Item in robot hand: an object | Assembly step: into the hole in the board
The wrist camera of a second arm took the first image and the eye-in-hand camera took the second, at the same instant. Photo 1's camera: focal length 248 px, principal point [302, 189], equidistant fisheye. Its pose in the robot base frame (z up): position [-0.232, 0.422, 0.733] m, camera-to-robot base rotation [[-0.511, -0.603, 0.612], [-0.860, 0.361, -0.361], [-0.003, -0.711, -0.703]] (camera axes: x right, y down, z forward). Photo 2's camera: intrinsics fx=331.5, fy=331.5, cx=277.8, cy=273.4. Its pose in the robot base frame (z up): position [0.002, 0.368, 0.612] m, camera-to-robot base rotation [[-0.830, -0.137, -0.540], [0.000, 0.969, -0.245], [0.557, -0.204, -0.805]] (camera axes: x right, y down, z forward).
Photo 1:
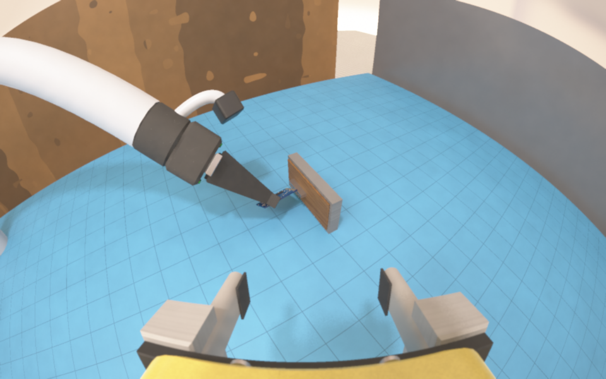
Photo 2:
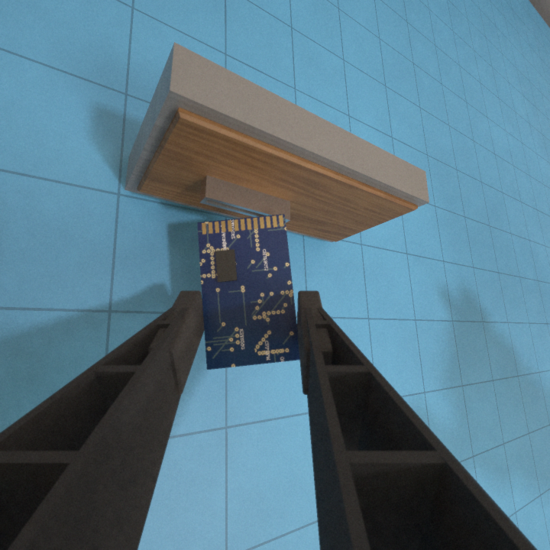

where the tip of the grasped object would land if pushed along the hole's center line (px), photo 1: [293, 188]

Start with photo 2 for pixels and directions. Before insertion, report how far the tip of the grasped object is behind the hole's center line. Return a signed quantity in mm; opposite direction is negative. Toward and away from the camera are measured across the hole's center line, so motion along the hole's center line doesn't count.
-0.9

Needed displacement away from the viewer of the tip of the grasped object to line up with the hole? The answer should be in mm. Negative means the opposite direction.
0.9
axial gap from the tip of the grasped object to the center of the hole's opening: 2.9 mm
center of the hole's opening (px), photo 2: [247, 212]
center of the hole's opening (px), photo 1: [294, 189]
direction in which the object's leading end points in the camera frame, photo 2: [-0.10, -0.98, 0.17]
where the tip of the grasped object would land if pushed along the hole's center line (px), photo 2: [241, 210]
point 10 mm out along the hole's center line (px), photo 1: [287, 192]
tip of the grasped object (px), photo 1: [291, 189]

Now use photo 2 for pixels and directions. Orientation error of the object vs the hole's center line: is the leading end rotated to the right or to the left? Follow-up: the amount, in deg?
left, 6 degrees
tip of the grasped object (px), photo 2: [241, 218]

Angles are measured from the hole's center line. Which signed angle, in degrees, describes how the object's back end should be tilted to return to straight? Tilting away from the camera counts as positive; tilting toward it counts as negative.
-4°

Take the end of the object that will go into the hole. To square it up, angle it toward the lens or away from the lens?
Away from the lens
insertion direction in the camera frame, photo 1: [0.86, -0.36, 0.36]
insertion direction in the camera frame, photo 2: [0.00, -0.97, 0.25]

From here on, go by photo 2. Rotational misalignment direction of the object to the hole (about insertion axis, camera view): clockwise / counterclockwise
counterclockwise

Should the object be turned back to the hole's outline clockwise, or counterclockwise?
clockwise
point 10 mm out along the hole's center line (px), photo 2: [246, 241]

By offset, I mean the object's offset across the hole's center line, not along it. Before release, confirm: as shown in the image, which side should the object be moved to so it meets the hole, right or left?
Right

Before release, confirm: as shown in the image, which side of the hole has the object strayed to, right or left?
Left

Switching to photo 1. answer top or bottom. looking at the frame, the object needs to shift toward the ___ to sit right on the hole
bottom

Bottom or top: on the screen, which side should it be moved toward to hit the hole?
bottom

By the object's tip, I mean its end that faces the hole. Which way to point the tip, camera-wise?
Toward the camera.

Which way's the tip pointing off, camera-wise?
Away from the camera.
